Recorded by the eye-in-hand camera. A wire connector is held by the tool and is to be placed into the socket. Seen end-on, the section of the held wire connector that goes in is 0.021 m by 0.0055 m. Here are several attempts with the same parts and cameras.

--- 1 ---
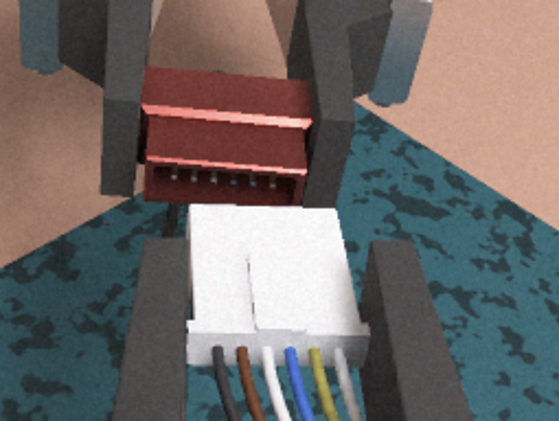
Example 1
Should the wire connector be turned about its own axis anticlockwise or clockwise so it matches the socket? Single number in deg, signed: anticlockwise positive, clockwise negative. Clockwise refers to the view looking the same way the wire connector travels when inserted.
-1.4

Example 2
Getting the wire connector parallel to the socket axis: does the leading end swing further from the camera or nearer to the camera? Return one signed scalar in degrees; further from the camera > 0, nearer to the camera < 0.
1.2

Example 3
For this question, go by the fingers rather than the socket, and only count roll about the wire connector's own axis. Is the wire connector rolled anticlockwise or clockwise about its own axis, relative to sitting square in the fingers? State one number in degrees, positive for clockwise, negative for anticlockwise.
4.1

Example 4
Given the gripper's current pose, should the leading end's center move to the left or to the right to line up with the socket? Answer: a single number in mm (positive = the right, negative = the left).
-5.3

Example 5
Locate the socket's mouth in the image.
(223, 187)

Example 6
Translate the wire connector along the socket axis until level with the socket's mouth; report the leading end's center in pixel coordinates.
(258, 182)

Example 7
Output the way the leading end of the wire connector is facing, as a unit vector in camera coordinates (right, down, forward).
[-0.05, -0.66, 0.75]

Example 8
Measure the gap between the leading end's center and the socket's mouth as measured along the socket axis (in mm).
8.6 mm

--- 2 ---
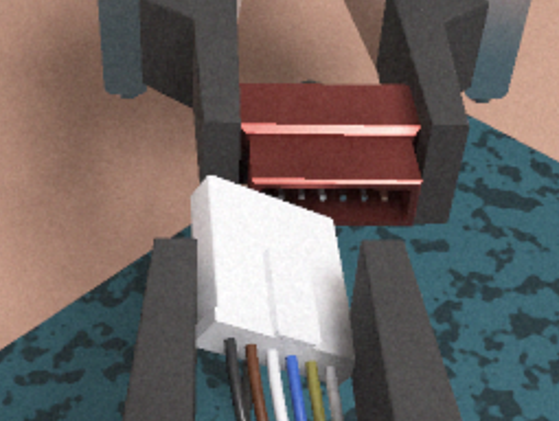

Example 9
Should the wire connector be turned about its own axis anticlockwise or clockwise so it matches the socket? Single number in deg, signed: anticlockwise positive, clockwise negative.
29.9

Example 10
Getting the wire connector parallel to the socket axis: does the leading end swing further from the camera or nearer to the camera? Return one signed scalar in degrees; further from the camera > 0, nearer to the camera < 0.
9.8

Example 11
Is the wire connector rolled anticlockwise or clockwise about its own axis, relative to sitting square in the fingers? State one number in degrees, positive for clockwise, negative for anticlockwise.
30.2

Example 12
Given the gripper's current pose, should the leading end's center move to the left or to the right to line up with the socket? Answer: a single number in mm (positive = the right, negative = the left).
10.1

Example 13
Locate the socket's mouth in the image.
(334, 204)

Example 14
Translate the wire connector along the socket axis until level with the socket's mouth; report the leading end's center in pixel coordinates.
(262, 199)

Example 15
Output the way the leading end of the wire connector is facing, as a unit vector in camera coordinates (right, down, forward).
[-0.06, -0.76, 0.65]

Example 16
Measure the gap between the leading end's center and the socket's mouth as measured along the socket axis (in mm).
1.8 mm

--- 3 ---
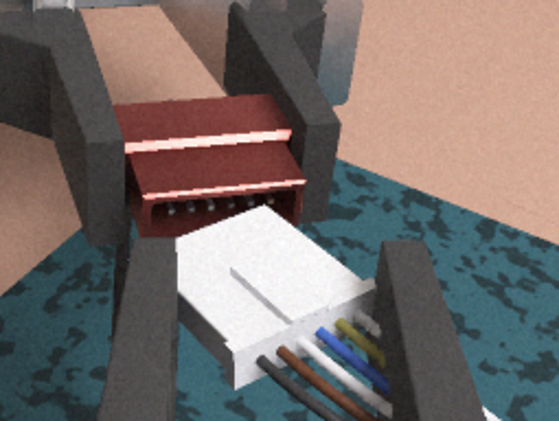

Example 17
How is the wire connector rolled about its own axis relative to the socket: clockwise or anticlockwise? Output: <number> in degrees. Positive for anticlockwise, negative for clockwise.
3.2

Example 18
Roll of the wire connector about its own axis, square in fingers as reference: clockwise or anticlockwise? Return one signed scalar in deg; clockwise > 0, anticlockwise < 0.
-2.3

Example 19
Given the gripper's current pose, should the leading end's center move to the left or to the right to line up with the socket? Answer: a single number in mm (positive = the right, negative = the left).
4.2

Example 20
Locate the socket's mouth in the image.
(224, 212)

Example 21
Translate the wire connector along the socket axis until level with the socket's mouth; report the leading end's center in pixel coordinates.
(198, 226)

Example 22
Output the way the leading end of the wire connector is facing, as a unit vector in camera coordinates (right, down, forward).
[-0.55, -0.46, 0.70]

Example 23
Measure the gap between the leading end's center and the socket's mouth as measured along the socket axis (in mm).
3.7 mm

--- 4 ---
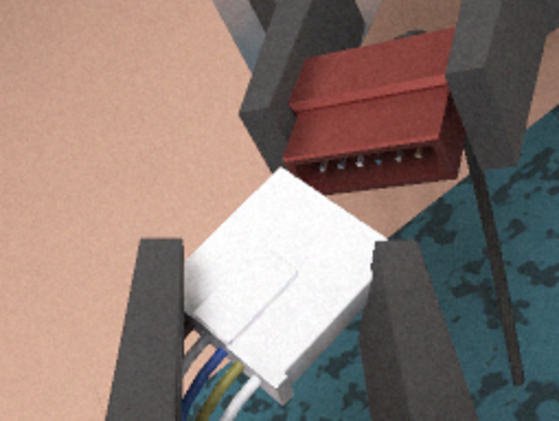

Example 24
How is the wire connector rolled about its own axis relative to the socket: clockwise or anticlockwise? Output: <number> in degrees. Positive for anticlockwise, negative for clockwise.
-21.7

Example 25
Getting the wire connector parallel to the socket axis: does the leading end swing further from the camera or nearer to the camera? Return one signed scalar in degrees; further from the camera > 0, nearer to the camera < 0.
18.2

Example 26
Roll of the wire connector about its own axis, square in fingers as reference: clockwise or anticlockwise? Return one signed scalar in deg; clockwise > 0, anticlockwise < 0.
-17.2

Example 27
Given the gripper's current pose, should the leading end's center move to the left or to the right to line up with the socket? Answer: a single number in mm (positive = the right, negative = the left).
1.9

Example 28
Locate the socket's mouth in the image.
(367, 170)

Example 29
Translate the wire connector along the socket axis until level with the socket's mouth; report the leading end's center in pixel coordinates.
(357, 154)

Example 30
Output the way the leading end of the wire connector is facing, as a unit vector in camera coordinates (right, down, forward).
[0.69, -0.68, 0.26]

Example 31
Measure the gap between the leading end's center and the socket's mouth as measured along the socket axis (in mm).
12.1 mm

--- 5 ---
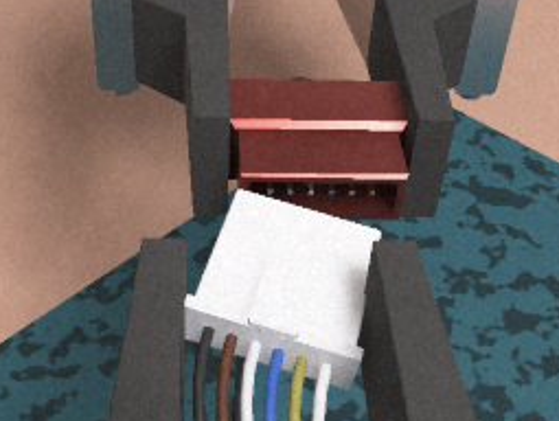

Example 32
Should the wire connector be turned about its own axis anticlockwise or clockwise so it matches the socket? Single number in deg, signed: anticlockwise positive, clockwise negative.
7.9

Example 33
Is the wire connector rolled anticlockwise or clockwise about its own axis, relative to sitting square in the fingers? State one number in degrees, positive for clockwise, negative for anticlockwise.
7.7

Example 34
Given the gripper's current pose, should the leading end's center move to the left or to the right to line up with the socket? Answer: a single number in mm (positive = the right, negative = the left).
2.8

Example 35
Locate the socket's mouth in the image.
(322, 198)

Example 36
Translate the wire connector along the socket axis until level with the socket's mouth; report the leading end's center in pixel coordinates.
(303, 202)

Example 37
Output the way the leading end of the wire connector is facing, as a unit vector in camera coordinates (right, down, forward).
[0.26, -0.64, 0.72]

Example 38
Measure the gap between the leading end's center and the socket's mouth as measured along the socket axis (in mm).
4.4 mm

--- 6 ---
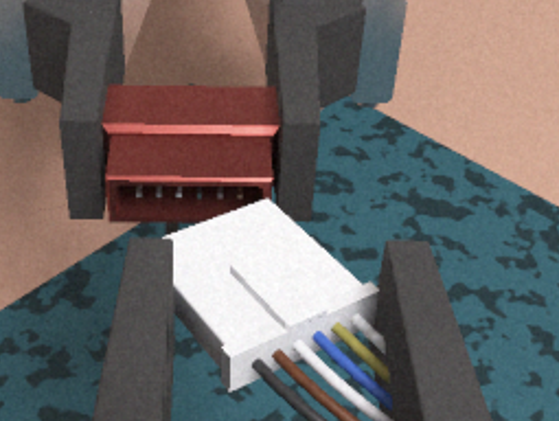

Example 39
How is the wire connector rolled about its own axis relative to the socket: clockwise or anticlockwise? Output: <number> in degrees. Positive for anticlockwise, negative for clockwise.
0.0

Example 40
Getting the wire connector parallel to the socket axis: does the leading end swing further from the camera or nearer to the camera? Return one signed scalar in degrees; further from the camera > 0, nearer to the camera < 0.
-2.3

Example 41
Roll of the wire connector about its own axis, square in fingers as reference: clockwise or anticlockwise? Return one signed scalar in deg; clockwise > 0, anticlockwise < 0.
-0.5

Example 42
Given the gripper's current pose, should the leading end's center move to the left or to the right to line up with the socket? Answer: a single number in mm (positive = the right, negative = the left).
-2.5

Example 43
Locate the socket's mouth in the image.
(189, 202)

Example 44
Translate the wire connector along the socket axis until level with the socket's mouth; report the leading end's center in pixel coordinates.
(206, 206)

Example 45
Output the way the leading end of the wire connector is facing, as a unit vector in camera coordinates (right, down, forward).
[-0.52, -0.52, 0.67]

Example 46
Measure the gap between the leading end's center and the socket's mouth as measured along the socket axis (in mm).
6.5 mm

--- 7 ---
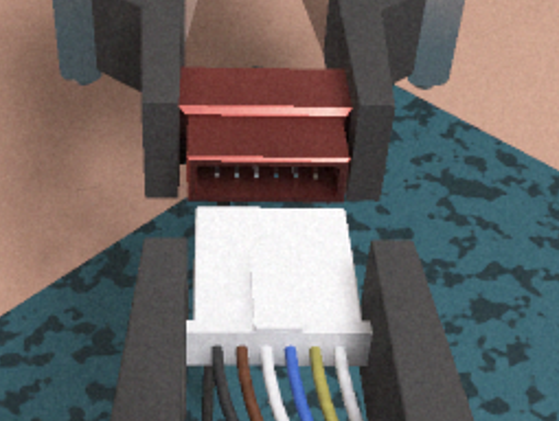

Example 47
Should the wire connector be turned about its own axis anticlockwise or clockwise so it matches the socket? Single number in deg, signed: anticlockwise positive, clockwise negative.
0.0

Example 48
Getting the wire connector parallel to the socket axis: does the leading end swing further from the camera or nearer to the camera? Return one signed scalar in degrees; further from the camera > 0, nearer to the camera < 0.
0.0

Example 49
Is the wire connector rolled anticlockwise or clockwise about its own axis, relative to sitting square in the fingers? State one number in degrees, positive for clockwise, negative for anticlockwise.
0.0

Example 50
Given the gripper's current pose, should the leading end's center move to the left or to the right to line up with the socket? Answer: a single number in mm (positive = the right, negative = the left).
0.0

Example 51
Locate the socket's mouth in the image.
(266, 181)

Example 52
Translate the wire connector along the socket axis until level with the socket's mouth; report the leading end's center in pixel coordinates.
(266, 181)

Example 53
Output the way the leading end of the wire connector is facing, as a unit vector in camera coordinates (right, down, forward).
[0.00, -0.65, 0.76]

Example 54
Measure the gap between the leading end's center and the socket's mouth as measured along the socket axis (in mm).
9.1 mm

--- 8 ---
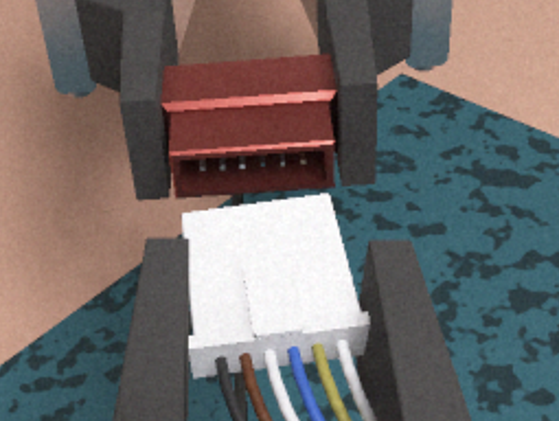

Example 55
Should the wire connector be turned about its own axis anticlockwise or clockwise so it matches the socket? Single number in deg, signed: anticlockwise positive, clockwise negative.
-0.7

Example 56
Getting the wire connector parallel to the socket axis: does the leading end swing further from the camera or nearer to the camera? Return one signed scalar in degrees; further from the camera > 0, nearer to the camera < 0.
5.8

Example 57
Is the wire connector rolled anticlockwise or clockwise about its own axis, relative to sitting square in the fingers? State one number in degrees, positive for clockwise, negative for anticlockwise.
-6.3

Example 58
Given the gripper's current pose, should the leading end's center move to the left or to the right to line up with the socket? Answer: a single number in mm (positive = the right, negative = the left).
-0.2

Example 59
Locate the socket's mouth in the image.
(252, 171)

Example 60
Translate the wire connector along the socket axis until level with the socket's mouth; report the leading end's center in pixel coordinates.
(254, 182)

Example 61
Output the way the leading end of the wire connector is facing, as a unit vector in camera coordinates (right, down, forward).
[-0.10, -0.69, 0.71]

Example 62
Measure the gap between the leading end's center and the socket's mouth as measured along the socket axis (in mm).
7.9 mm
